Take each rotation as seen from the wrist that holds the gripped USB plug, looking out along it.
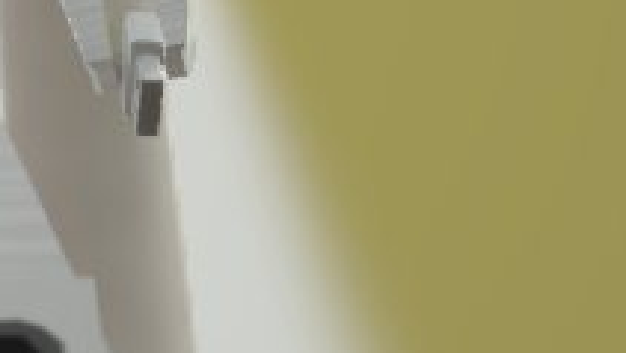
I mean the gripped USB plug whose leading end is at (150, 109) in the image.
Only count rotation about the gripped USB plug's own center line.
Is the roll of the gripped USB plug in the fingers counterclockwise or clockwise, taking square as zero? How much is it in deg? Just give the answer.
counterclockwise, 18°
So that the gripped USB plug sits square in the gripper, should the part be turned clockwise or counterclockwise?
clockwise
